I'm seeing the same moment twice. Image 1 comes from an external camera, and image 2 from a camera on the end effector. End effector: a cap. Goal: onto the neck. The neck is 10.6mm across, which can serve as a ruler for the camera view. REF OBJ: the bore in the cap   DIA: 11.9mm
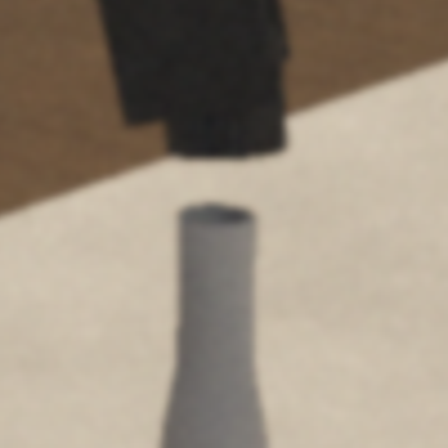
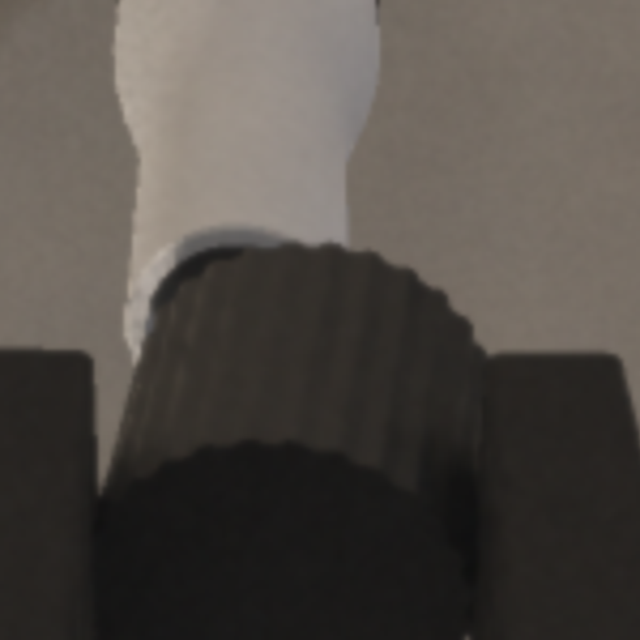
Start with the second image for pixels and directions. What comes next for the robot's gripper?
Tilt the cap's back end 6° right and 5° towards the camera, pivoting on its leading end. Move the cap 3.6 mm left and 1.5 mm away from the camera. Then slide it straight on.
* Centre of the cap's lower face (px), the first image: (227,151)
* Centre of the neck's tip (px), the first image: (217,213)
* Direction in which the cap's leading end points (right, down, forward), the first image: [0.06, 1.00, -0.02]
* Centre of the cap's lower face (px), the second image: (315,398)
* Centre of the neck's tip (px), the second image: (237,327)
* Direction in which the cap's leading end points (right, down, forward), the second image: [0.12, -0.61, 0.79]
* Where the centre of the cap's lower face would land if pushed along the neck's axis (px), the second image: (315,300)
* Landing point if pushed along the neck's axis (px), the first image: (226,222)
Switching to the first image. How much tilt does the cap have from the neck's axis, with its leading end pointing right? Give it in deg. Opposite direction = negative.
4
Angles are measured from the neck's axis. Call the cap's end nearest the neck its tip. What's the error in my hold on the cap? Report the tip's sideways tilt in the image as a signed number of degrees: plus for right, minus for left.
4°
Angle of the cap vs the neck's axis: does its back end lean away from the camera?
Yes
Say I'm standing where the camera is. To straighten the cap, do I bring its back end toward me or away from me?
Toward
